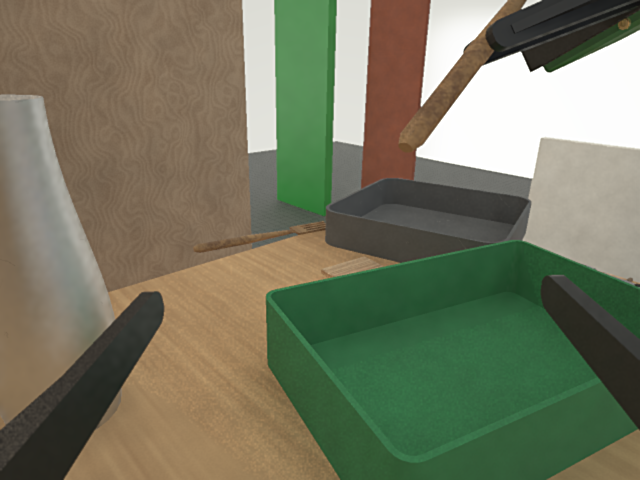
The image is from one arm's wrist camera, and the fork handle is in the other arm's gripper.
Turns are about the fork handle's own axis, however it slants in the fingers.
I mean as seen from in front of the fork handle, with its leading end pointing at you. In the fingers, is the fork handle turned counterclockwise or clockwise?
Clockwise
